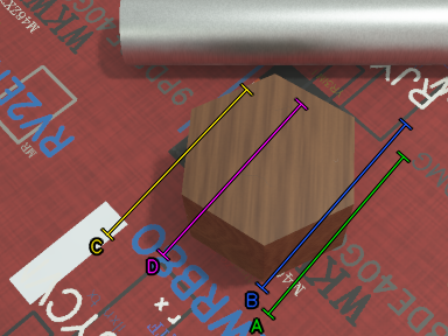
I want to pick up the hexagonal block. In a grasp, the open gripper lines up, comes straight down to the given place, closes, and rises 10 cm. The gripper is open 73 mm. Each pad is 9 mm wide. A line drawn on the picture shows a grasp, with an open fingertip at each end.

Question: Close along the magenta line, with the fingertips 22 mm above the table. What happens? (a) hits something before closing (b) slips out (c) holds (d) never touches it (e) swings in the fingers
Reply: c
